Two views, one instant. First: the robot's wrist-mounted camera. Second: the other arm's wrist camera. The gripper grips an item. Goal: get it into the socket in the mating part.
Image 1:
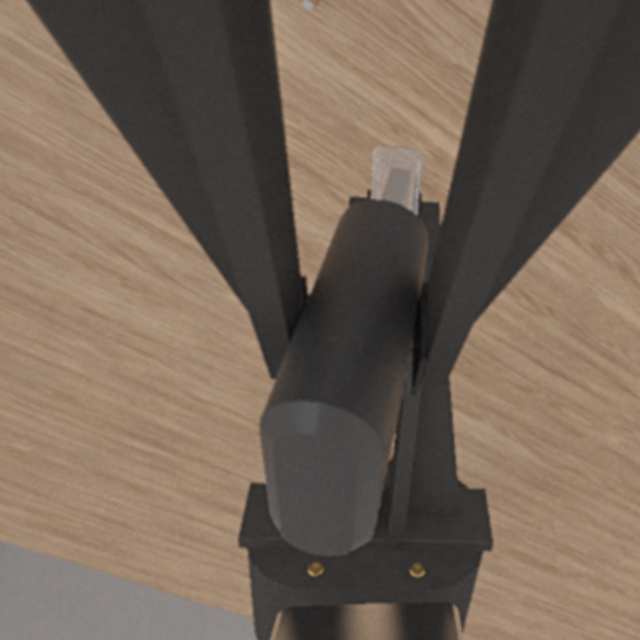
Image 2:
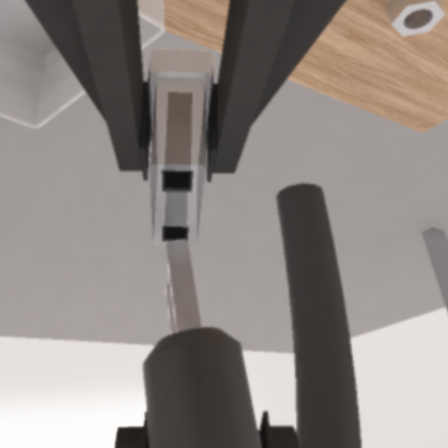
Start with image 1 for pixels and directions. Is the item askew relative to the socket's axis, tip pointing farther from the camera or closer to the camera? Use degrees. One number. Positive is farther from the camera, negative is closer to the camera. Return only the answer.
0

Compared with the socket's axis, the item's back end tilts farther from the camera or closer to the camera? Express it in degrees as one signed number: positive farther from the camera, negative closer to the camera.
0

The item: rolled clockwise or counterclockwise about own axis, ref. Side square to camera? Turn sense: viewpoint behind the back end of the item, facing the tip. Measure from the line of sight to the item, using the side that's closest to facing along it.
counterclockwise

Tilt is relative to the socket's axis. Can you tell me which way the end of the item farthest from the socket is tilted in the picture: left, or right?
Left

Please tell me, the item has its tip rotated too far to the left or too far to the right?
Too far to the right.

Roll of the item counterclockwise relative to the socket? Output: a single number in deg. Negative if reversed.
0

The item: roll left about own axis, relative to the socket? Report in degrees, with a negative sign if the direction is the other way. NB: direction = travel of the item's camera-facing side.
0

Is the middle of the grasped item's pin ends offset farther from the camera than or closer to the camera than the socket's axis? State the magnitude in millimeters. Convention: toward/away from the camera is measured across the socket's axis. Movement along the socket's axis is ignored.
closer, 17 mm

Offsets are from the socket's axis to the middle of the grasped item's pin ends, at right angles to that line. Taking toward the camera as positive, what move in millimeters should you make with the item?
-17 mm

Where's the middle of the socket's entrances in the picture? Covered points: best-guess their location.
(392, 265)

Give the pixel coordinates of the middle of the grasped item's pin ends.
(396, 223)

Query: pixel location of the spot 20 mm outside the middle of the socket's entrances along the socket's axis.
(391, 328)

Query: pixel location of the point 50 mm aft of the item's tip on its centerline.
(340, 417)

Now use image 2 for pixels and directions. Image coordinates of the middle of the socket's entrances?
(176, 210)

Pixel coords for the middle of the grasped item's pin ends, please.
(175, 267)

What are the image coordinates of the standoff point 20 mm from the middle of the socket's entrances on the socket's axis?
(172, 325)

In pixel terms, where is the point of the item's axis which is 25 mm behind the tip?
(195, 408)

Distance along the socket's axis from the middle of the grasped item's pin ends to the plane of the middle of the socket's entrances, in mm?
5 mm

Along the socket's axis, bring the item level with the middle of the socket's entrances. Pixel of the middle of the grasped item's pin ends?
(176, 245)

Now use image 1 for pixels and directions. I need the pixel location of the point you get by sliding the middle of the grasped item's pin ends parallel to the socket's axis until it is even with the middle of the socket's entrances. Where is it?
(396, 209)
